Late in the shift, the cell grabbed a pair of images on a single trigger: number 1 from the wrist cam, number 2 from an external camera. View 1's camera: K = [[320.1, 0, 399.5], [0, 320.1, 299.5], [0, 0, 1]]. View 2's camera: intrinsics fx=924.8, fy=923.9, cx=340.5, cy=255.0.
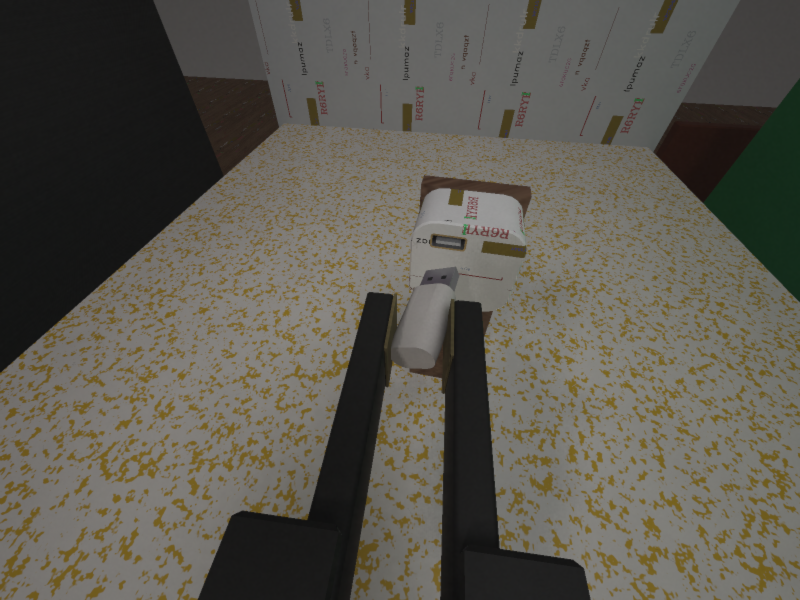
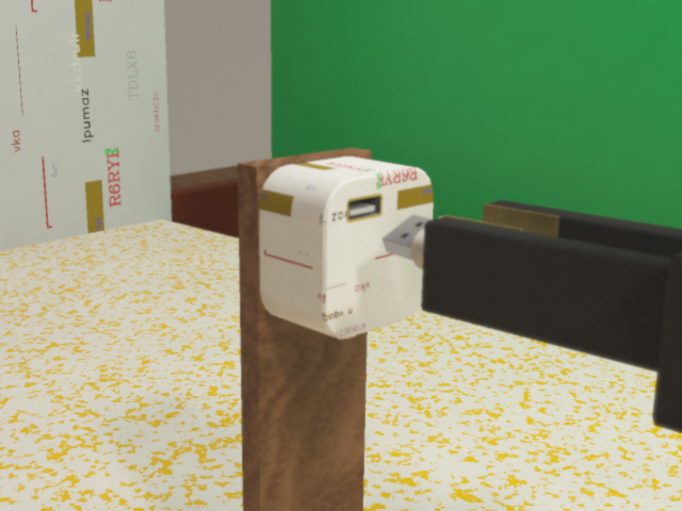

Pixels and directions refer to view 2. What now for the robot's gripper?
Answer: Swing the gripped USB connector's tail end 6° further from the camera, pivoting on its tip. Turn it 25° clockwise, as seen from its tail end. Shift the gripped USB connector 4 mm toward the top of the picture and 1 mm nearer to the camera. Then slide it straight in.
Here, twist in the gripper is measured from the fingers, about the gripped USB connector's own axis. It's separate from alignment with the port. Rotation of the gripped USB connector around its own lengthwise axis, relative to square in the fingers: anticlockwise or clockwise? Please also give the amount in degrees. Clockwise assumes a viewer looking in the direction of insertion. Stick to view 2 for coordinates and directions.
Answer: anticlockwise, 25°
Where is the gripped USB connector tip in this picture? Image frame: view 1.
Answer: [442, 272]
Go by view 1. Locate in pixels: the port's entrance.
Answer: [448, 242]
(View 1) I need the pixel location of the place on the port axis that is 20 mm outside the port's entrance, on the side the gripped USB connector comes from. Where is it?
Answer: [442, 276]
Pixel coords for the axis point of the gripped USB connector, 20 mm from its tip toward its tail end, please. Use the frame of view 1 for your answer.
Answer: [428, 311]
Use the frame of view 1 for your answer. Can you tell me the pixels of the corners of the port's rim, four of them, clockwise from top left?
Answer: [432, 234], [465, 239], [463, 250], [431, 245]
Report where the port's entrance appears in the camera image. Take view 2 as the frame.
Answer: [364, 207]
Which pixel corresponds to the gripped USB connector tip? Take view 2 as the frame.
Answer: [399, 233]
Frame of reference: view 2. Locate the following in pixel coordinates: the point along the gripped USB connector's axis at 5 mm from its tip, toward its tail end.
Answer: [412, 236]
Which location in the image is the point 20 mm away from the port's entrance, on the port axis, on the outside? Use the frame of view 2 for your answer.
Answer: [422, 220]
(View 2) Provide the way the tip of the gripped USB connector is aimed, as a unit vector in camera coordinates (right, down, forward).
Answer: [-0.62, -0.21, 0.75]
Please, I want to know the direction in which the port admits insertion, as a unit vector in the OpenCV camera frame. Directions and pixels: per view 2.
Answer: [-0.71, -0.19, 0.68]
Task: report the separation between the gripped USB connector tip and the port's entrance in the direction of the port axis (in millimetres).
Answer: 13 mm
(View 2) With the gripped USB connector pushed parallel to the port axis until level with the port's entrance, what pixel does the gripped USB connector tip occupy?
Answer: [363, 224]
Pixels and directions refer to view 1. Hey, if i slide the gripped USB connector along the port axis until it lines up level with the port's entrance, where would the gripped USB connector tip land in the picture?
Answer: [446, 252]
